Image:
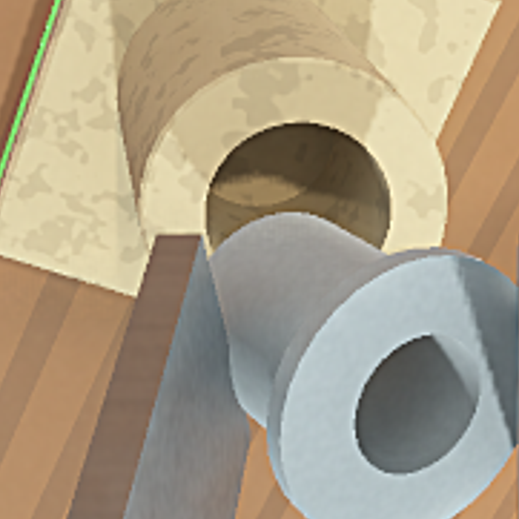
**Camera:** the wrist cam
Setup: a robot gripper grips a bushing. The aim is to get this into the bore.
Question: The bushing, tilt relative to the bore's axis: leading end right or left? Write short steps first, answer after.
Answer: Leading end at (281, 309)
20 mm back along its center line: (409, 398)
If it were straight, that would be at (325, 421)
The difference has a component of 85.7 px right
At about 13.32 px/mm, that's 85.7 / 13.32 = 6.4 mm
Its rear end leans asin(6.4 / 20) = 19° that way, so its leading end points left
Final answer: left
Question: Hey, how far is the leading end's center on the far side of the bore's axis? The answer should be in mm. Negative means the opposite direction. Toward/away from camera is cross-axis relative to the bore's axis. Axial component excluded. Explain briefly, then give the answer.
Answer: Leading end at (281, 309), bore at (300, 214)
Gap along the axis ≈ 11.9 mm
Pushed straight in, it lands at (260, 258)
Its miss has a component of 24.6 px away from the camera
Scale that way ≈ 9.85 px/mm
Offset = 24.6 / 9.85 = 2.5 mm
Final answer: 2.5
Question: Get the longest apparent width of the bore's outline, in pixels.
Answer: 188 px
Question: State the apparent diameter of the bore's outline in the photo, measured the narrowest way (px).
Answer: 176 px
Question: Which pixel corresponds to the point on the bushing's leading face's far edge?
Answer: (313, 384)
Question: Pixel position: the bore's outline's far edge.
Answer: (334, 292)
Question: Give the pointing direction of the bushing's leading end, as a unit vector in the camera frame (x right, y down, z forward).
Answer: [-0.62, -0.40, 0.67]
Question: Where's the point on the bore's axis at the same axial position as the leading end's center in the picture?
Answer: (324, 262)
